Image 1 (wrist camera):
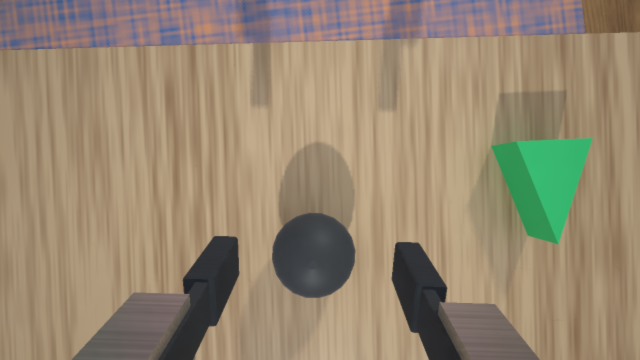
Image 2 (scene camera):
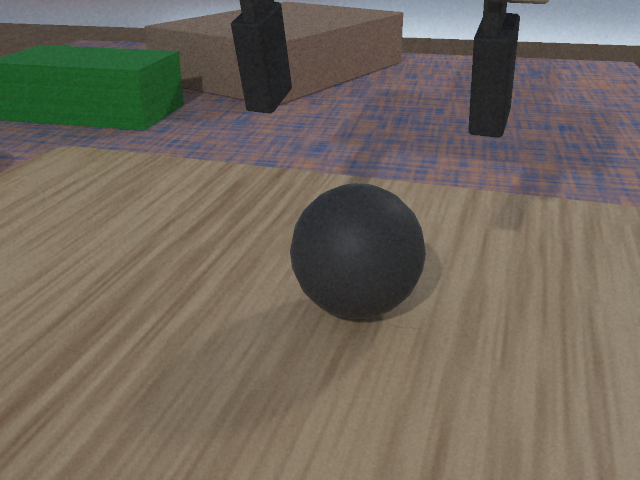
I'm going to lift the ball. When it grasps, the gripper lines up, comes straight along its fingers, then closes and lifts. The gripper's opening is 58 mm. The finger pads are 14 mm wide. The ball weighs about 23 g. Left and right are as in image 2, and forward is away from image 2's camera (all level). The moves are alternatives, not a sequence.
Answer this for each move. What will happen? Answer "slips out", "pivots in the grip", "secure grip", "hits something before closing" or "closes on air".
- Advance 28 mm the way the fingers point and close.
slips out
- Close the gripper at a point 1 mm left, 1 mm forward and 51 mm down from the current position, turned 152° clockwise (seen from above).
secure grip
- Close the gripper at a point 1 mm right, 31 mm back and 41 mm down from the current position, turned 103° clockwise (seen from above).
hits something before closing
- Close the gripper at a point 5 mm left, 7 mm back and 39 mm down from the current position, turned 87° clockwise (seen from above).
secure grip
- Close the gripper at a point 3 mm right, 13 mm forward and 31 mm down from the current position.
slips out
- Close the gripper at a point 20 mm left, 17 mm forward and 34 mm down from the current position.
hits something before closing
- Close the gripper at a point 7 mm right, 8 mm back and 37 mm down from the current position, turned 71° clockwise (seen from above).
secure grip
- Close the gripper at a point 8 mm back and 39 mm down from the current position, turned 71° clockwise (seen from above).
secure grip
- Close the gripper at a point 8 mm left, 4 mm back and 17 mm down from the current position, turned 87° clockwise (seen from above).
closes on air
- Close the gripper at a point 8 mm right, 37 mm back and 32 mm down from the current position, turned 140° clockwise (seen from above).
closes on air
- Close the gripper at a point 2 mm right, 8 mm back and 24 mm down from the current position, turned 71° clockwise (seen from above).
slips out
